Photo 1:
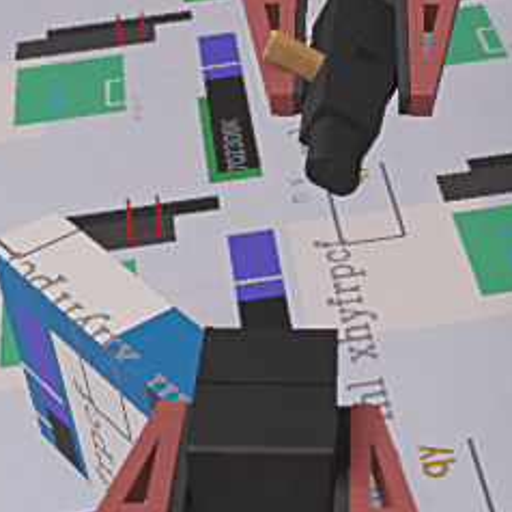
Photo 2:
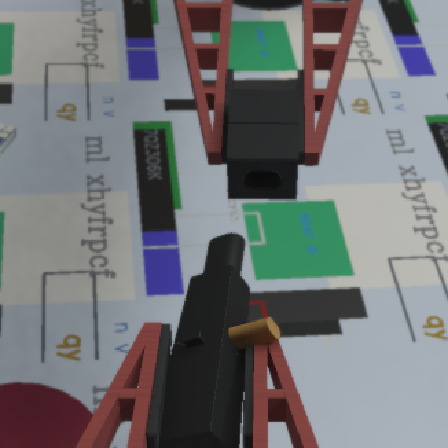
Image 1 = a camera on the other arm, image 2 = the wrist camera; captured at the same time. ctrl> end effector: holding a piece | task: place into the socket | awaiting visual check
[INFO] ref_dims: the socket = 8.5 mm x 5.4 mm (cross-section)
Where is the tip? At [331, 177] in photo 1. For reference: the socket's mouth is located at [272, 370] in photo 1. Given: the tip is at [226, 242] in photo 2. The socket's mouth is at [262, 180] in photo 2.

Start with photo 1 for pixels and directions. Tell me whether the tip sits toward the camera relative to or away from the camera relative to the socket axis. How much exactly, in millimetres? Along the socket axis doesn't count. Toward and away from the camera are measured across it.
Toward, 11.9 mm
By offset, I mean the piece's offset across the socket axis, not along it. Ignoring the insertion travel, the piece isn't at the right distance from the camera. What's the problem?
It's too close to the camera.
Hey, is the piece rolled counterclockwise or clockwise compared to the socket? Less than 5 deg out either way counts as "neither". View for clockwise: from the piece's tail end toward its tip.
Counterclockwise
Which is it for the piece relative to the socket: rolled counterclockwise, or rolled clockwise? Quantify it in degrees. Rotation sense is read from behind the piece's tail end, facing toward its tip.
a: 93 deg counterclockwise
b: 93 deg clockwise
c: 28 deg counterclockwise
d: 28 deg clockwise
c
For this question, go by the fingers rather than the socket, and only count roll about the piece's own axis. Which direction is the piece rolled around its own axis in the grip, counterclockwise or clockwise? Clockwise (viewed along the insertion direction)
Counterclockwise
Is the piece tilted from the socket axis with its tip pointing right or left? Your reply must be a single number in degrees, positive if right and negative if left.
-4
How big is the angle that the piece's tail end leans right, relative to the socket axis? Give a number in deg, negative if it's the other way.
4
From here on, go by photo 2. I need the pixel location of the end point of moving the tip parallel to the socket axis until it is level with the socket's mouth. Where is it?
[232, 142]
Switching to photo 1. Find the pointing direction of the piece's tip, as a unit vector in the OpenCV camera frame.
[-0.09, 0.64, -0.76]
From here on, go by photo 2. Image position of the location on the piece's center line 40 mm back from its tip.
[200, 408]
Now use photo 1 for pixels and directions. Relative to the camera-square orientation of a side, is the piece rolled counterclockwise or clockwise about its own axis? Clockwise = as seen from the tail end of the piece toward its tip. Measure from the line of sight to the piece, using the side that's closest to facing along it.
Counterclockwise
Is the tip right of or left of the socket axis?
Right
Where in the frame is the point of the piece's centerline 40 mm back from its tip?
[355, 44]
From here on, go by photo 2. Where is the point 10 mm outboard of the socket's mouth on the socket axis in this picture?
[261, 213]
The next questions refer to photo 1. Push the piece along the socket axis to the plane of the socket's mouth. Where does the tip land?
[326, 290]
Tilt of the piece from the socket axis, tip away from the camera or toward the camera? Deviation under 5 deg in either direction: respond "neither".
neither
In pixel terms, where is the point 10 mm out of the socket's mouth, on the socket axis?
[277, 325]
